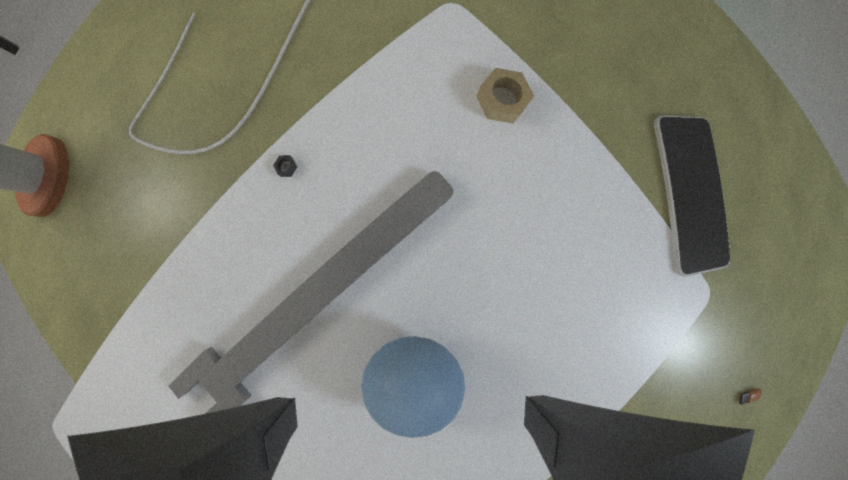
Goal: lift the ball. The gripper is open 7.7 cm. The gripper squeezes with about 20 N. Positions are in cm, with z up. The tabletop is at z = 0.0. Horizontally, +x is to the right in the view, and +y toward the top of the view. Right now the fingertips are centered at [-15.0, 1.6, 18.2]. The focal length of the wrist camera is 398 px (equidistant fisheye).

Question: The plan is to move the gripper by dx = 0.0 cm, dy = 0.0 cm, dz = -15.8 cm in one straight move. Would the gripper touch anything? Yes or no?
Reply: No

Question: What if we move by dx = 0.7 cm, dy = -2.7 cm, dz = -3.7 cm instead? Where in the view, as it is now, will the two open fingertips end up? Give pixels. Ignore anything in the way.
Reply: [338, 436] and [512, 433]

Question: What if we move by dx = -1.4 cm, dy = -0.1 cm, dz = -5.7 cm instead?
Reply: [299, 368] and [461, 370]

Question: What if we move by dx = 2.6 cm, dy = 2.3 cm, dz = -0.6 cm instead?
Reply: [373, 345] and [591, 337]

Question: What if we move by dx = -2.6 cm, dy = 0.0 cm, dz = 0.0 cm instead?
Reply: [226, 405] and [447, 415]

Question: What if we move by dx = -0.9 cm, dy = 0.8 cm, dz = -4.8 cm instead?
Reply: [304, 355] and [476, 355]

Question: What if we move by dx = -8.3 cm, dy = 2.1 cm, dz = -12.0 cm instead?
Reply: [226, 303] and [337, 306]

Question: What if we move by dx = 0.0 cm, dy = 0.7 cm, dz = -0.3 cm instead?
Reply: [297, 391] and [523, 389]
